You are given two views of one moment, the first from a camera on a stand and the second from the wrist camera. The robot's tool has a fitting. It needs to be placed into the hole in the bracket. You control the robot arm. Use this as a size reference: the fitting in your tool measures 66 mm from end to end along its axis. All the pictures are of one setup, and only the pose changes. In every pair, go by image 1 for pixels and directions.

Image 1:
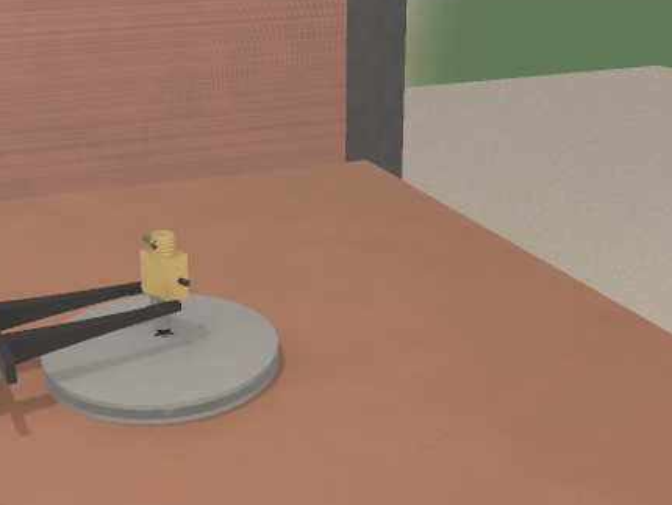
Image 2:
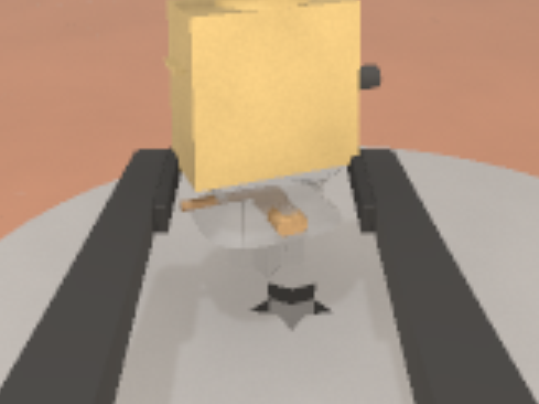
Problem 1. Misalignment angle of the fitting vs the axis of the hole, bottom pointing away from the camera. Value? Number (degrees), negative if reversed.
-1

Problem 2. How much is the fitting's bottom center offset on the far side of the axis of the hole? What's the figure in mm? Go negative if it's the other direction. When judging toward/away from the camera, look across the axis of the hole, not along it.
6.1
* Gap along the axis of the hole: 7.0 mm

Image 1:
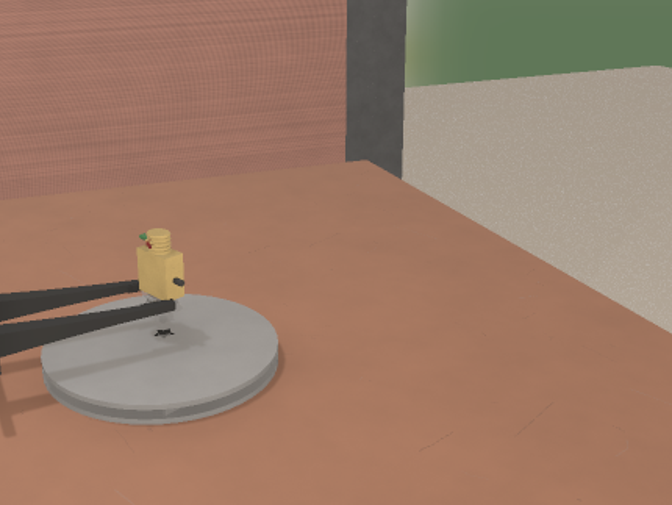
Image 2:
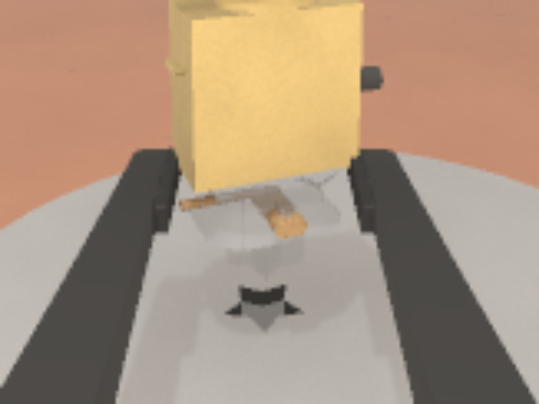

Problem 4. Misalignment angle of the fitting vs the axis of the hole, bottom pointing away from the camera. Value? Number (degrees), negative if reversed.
0

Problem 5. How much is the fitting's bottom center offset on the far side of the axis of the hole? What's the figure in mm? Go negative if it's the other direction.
-0.3
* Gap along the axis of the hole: 10.7 mm

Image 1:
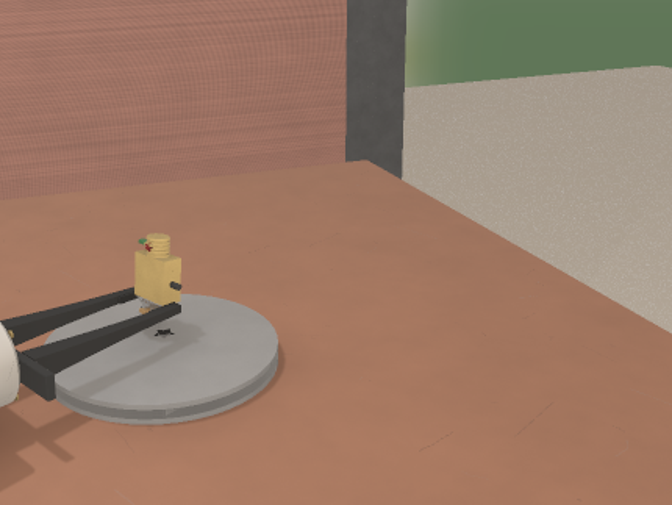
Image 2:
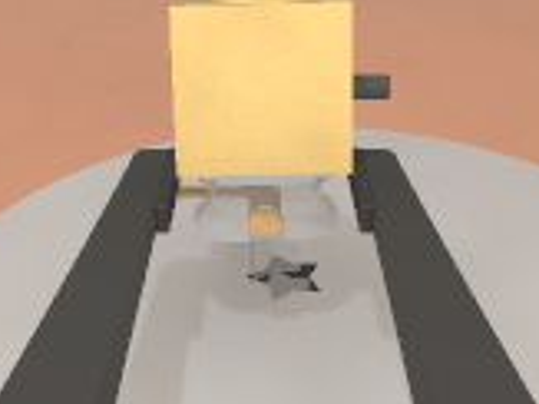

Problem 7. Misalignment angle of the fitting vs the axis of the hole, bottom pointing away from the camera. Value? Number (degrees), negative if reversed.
-5

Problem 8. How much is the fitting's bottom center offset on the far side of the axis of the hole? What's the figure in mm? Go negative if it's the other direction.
1.2
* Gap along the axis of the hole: 5.6 mm

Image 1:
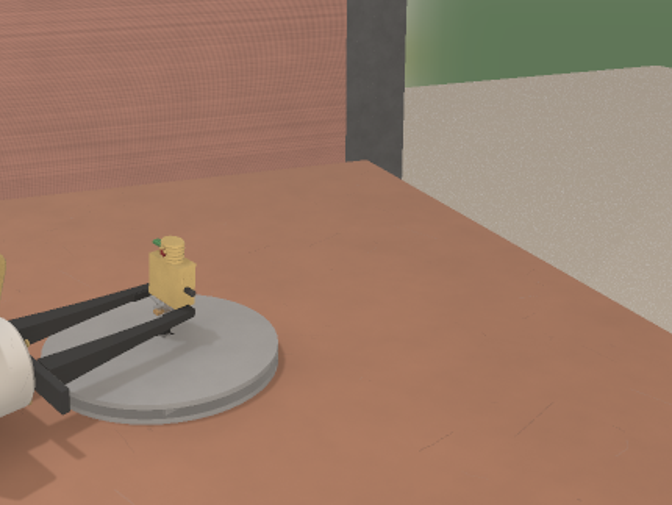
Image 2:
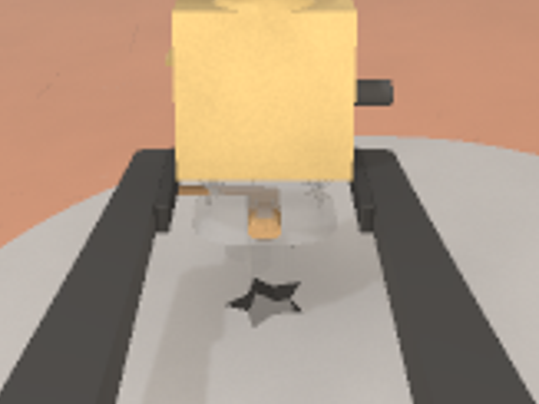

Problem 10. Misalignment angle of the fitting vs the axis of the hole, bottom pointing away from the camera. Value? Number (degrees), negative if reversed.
6

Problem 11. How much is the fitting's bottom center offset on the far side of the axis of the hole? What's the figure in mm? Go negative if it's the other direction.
3.6
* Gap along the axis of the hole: 5.3 mm

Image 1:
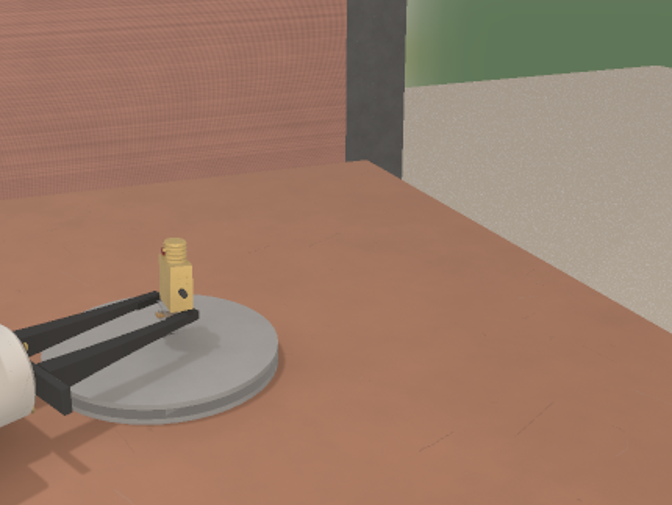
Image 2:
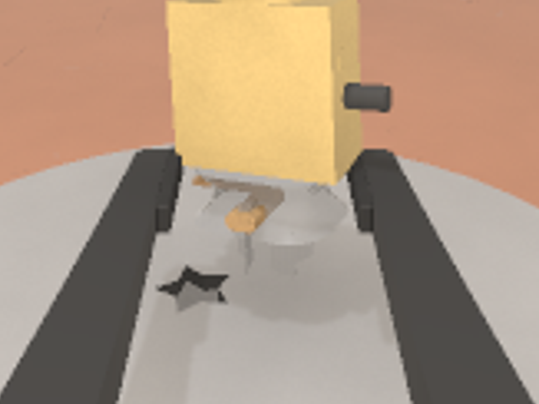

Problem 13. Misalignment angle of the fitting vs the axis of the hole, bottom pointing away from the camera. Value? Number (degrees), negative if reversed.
-5

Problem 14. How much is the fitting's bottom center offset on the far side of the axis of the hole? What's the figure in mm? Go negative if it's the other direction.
-13.2
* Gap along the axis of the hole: 6.7 mm
